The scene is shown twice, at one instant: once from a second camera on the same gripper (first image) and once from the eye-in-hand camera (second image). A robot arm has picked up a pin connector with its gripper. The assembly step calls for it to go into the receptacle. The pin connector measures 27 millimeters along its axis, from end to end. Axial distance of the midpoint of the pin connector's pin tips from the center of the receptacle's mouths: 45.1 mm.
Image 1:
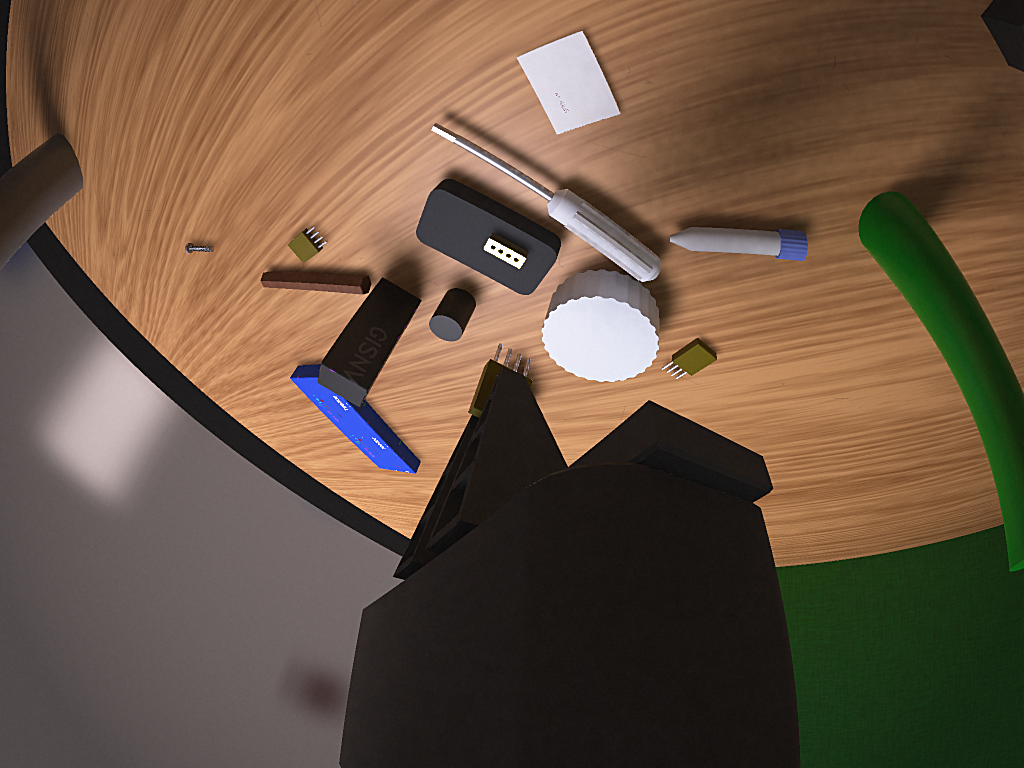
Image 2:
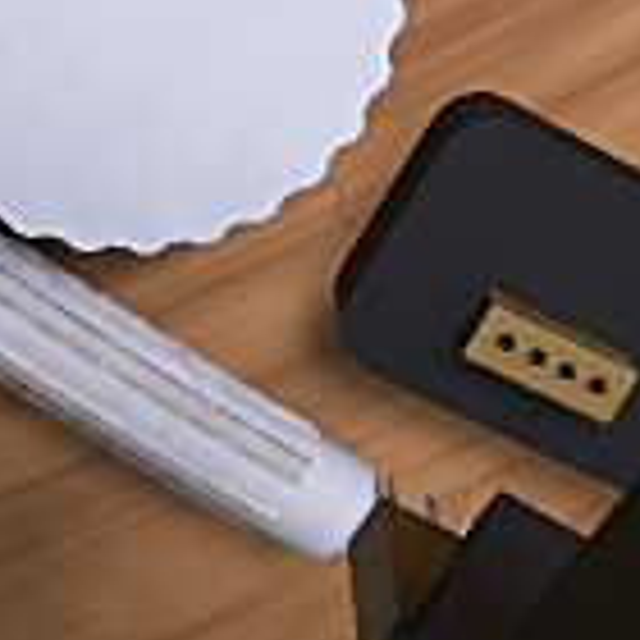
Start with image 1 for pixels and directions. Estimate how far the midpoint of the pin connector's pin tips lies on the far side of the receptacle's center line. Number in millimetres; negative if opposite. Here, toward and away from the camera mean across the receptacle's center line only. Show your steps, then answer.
Image 1: tip at (515, 352), receptacle at (504, 253)
Image 2: tip at (446, 513), receptacle at (551, 365)
Let g be the gap along the axis, d the offset away from image 1's camera, and s the offset to the right in image 1
s ≈ 17.2 mm
In image 1 it looks 26.8 mm out along the axis: 0.6 g + 0.79 d - 0.07 s = 26.8
In image 2 it looks 7.4 mm out along the axis: 0.42 g - 0.65 d - 0.64 s = 7.4
Solving: g = 45.4 mm, d = 1.0 mm
Answer: 1.0
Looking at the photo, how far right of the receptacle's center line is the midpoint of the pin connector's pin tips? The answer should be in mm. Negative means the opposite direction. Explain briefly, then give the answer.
Tip at (515, 352), receptacle at (504, 253)
Gap along the axis ≈ 45.1 mm
Pushed straight in, it lands at (543, 272)
Its miss has a component of 43.0 px right
Scale that way ≈ 2.5 px/mm
Offset = 43.0 / 2.5 = 17.2 mm
Answer: 17.2
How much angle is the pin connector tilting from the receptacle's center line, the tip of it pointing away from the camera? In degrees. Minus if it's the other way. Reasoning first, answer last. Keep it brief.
Tip at (515, 352)
10 mm back along its center line: (507, 375)
If it were straight, that would be at (506, 375)
The difference has a component of 0.4 px farther from the camera
At about 1.96 px/mm, that's 0.4 / 1.96 = 0.2 mm
Its rear end leans asin(0.2 / 10) = 1° that way, so its tip points closer to the camera
Answer: -1
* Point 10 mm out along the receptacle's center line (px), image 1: (497, 267)
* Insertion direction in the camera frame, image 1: [0.26, -0.77, 0.59]
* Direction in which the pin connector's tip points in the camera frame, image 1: [0.23, -0.79, 0.57]
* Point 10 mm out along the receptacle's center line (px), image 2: (569, 406)
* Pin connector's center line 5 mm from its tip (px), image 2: (452, 543)
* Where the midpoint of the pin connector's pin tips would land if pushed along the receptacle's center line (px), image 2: (391, 300)
